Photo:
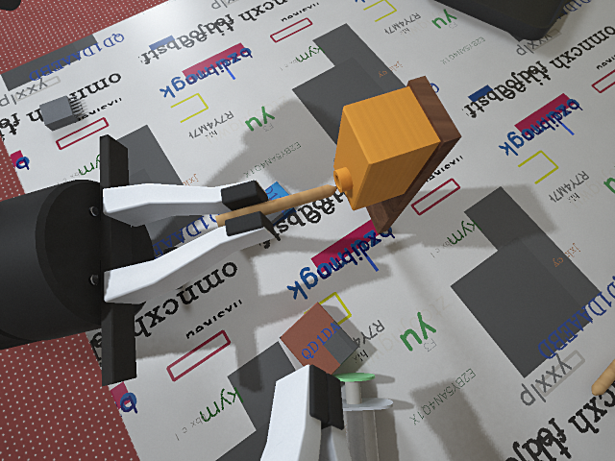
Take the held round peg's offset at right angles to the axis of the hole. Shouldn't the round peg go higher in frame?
Yes

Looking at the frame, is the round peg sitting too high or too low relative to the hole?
Too low

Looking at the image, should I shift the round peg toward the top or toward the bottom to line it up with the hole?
Shift it toward the top of the image.

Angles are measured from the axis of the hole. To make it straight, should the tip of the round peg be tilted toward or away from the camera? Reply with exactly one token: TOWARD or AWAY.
TOWARD

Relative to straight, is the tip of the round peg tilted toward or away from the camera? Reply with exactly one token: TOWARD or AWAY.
AWAY

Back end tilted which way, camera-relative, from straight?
Toward the camera.

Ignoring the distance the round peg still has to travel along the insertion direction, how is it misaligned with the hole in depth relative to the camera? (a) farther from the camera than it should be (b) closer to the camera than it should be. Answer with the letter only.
a

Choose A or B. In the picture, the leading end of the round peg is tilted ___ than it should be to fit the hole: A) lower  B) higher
A

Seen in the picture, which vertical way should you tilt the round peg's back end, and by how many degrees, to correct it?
Down, 2°
